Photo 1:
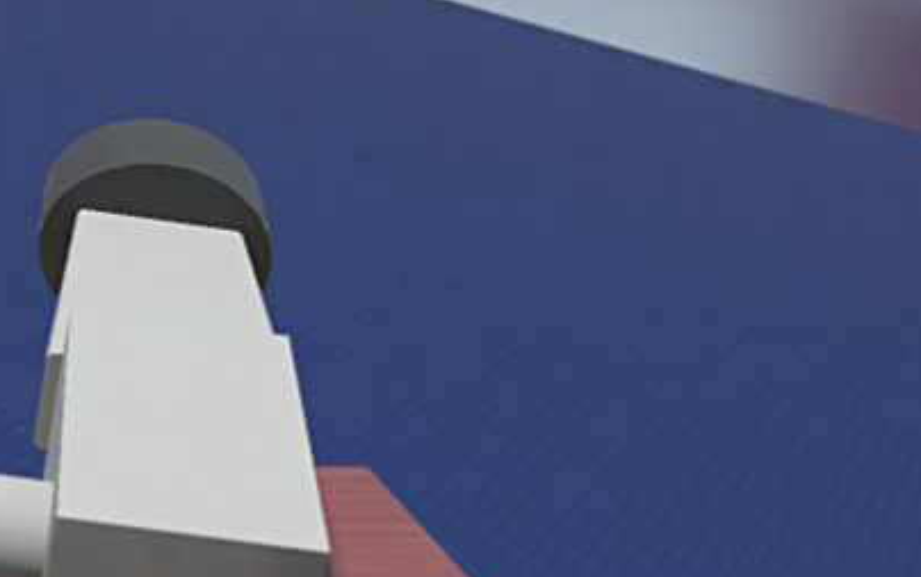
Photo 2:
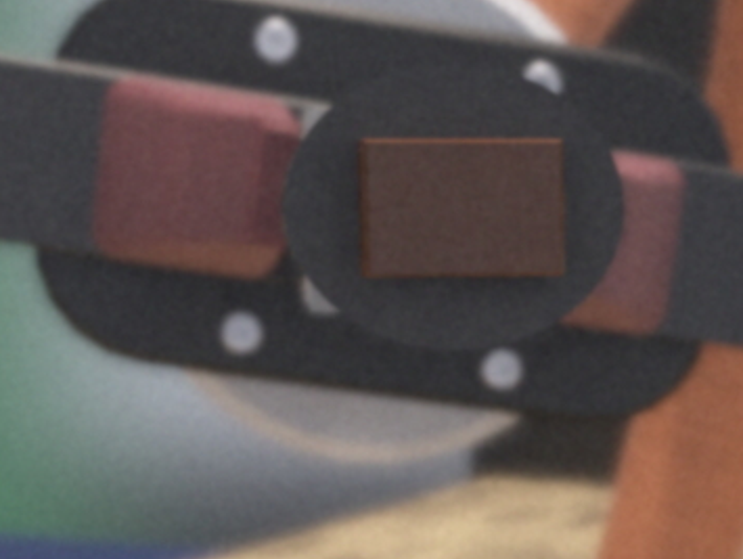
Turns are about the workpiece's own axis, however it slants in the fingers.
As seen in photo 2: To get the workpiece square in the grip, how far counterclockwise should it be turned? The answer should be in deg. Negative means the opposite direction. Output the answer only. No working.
-8.8
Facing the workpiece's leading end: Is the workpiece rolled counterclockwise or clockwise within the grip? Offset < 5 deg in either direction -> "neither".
counterclockwise
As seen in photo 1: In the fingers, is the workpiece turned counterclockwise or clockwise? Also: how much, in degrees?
clockwise, 8.8 deg
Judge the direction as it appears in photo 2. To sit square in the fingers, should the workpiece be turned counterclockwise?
no
